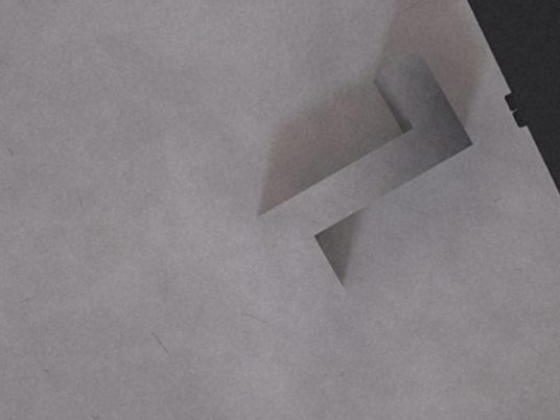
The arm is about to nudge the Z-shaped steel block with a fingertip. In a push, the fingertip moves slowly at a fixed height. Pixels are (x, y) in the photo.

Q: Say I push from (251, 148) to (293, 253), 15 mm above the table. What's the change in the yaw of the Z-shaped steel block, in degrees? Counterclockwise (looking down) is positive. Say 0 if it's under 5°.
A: 24
